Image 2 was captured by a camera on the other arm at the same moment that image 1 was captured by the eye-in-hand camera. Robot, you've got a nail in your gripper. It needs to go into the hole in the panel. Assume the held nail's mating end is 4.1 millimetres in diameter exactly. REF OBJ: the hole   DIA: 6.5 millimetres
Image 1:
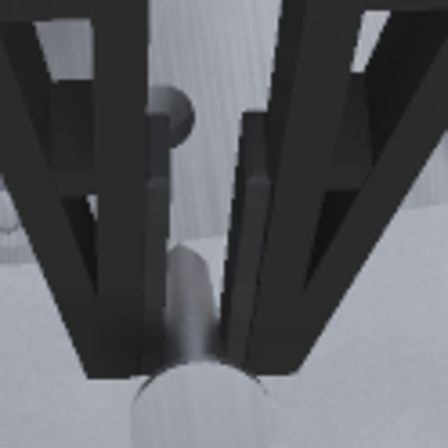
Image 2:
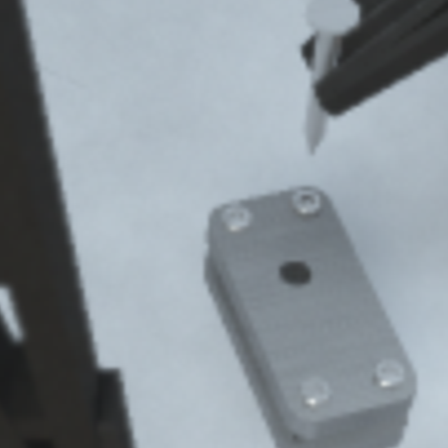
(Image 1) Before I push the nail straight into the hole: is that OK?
Yes. It's lined up and straight, so guide it straight in.
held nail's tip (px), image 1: (179, 246)
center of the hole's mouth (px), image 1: (159, 118)
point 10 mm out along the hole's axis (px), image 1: (163, 150)
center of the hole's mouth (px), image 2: (295, 273)
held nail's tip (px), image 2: (311, 154)
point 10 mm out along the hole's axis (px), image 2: (300, 239)
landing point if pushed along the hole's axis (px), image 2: (293, 274)
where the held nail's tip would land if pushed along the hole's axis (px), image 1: (163, 123)
